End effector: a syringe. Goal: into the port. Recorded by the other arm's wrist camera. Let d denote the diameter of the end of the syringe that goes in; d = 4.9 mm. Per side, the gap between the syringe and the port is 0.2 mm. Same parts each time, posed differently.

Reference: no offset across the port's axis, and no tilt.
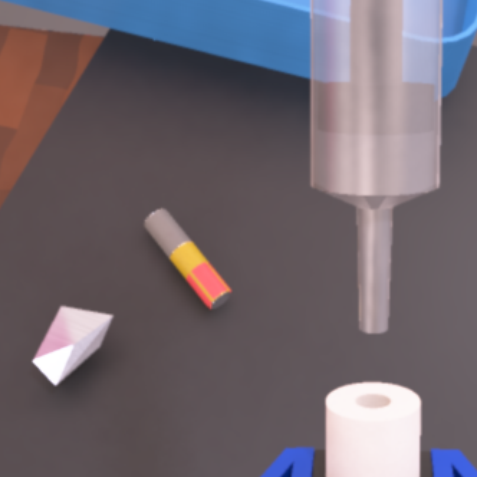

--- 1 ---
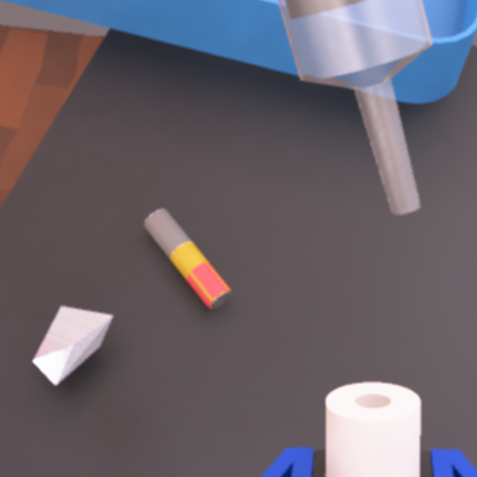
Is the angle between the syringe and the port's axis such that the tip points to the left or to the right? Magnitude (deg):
right, 15 degrees
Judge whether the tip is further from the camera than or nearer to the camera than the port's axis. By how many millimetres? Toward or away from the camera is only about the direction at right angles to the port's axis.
nearer, 3.6 mm
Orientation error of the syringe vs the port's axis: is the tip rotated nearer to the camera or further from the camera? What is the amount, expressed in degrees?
further, 5 degrees
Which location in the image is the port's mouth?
(373, 400)

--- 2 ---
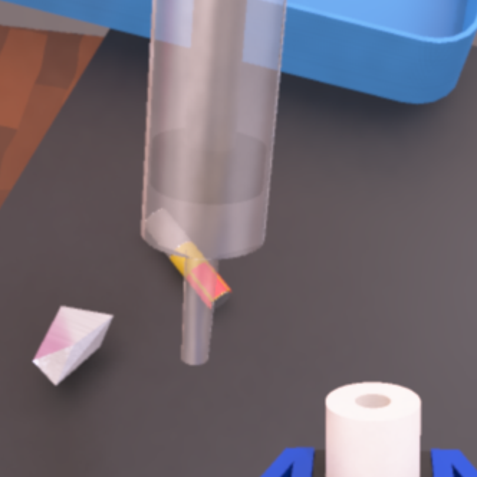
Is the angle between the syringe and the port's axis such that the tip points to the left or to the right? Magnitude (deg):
left, 6 degrees
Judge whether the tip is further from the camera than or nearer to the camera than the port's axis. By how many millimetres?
further, 12.0 mm
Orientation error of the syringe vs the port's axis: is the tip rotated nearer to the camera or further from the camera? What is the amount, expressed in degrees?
further, 10 degrees
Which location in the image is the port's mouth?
(373, 400)

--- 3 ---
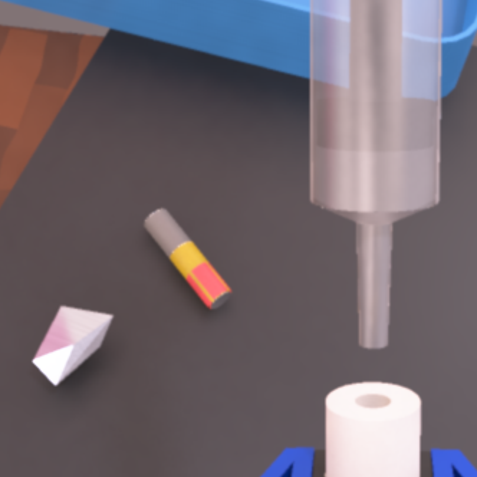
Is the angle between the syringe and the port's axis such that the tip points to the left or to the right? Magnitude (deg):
0 degrees
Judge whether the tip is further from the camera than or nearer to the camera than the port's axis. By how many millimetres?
0.0 mm
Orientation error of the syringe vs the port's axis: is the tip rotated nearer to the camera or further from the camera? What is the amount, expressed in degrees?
0 degrees
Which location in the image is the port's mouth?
(373, 400)

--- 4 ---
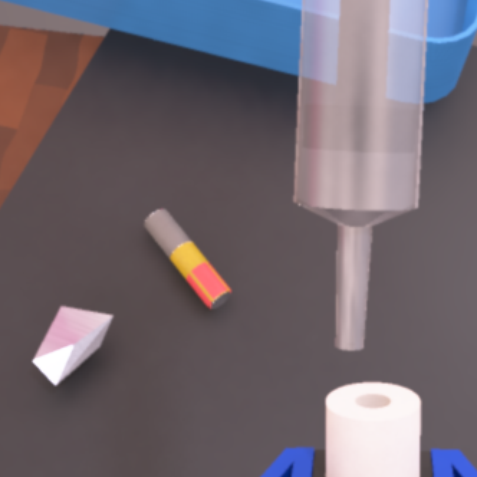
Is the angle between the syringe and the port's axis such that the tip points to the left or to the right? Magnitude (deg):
left, 2 degrees
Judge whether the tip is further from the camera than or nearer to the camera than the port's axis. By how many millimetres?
further, 1.9 mm
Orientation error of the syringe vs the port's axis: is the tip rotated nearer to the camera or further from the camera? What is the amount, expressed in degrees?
nearer, 5 degrees
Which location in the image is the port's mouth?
(373, 400)

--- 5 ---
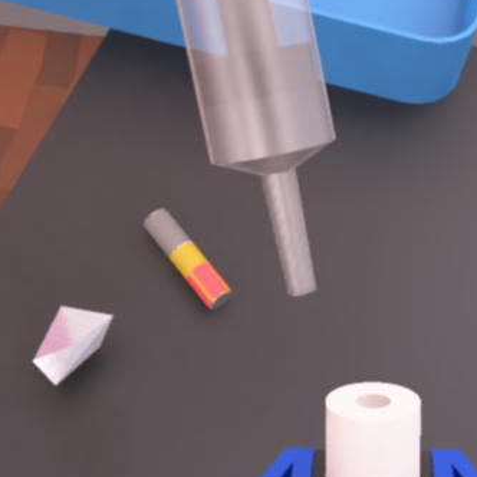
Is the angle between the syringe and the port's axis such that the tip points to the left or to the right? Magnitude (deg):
right, 11 degrees
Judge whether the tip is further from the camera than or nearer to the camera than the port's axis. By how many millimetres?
further, 2.7 mm
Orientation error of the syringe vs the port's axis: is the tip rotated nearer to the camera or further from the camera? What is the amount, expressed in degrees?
nearer, 2 degrees
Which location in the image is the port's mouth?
(373, 400)

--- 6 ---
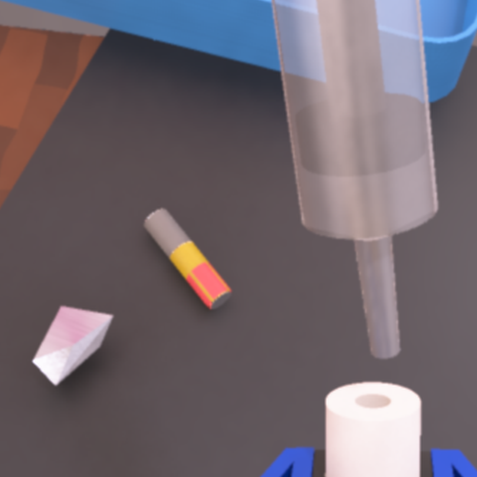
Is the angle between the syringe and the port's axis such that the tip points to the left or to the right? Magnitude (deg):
right, 6 degrees
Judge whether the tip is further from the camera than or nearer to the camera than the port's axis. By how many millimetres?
nearer, 3.6 mm
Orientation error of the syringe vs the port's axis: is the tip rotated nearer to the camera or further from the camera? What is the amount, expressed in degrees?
further, 10 degrees
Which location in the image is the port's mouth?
(373, 400)

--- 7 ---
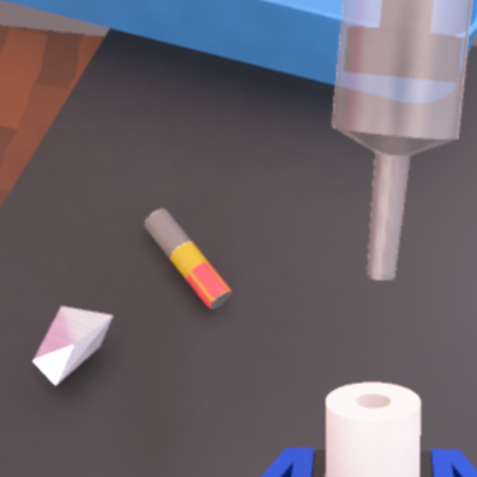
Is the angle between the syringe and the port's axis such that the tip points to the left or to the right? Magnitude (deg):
left, 5 degrees
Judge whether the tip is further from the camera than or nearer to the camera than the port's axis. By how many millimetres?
further, 1.6 mm
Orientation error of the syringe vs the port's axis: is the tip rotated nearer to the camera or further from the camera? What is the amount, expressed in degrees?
nearer, 3 degrees
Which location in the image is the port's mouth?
(373, 400)
